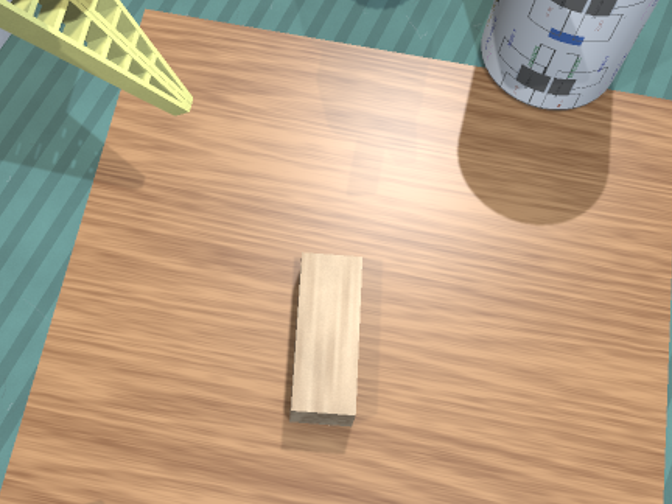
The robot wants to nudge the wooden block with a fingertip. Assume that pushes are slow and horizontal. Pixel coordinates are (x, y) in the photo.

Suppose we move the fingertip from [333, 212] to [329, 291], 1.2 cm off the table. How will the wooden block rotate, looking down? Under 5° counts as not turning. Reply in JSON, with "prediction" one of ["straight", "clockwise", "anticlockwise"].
{"prediction": "straight"}
